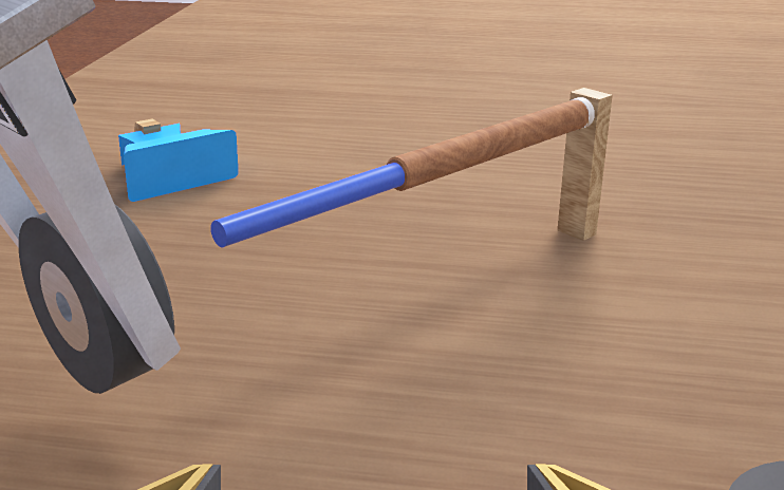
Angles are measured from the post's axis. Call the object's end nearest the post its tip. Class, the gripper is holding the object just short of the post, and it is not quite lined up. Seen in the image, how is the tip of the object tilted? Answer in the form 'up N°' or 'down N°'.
up 3°

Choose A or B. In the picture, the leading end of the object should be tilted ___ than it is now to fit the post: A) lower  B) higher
A

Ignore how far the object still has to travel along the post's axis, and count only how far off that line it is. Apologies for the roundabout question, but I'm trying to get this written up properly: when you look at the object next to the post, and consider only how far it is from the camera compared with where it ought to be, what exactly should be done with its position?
Move it closer to the camera

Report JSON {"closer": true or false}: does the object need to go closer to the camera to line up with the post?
{"closer": true}

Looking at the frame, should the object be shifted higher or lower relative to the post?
Higher

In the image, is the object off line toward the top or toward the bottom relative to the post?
Toward the bottom
